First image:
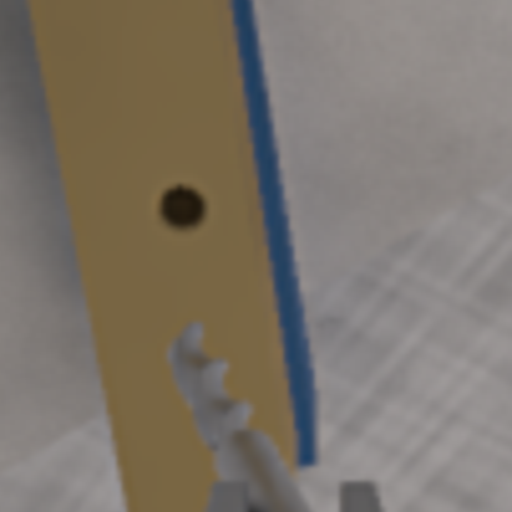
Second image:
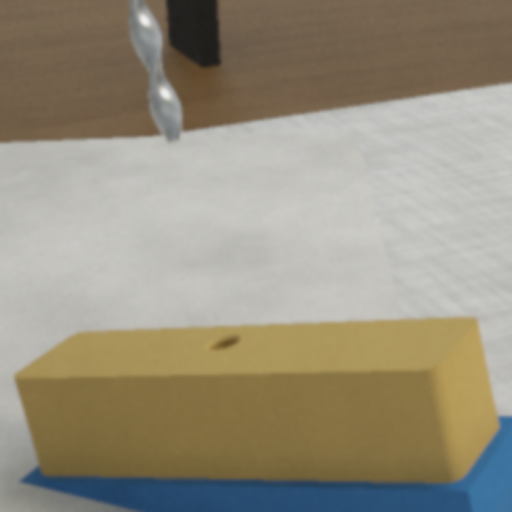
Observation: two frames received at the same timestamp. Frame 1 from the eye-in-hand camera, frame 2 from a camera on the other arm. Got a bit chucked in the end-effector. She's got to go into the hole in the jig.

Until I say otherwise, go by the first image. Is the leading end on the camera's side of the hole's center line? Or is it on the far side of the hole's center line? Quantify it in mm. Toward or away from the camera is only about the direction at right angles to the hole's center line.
Camera's side, 3.0 mm

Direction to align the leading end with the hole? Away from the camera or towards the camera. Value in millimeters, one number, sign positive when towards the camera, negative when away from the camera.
-3.0

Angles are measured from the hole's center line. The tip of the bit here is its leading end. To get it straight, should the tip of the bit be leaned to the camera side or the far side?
Lean it 14° to the camera side.

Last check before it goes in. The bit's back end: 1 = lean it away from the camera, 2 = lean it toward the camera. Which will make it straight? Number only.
1

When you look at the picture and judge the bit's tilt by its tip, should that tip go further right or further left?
The tip should go further right.

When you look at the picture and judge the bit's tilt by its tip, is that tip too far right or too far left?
The tip is too far left.
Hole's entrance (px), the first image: [181, 208]
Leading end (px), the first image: [185, 343]
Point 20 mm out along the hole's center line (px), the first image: [172, 269]
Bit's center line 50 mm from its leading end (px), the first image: [257, 480]
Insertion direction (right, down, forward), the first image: [0.02, -0.39, 0.92]
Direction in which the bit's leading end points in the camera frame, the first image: [-0.18, -0.18, 0.97]
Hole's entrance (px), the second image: [222, 342]
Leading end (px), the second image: [174, 141]
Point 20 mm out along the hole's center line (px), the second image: [201, 257]
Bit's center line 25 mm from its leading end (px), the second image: [144, 30]
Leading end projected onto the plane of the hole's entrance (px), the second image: [223, 336]
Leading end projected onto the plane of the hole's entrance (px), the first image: [204, 192]
